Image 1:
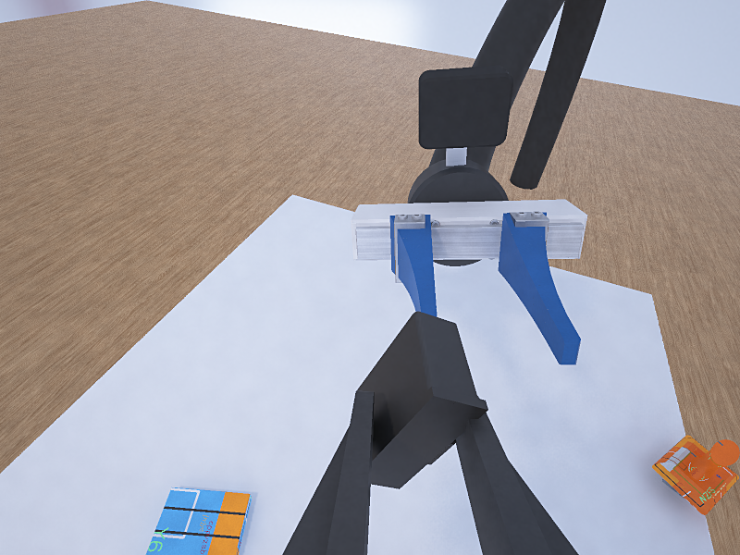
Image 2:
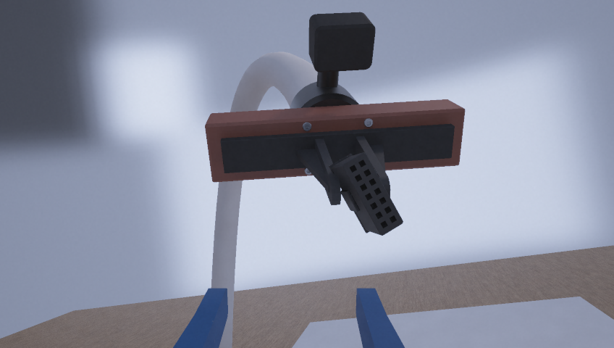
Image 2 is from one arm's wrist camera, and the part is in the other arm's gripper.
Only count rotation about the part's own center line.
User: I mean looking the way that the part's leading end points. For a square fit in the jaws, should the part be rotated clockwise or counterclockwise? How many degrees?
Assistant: counterclockwise, 26°
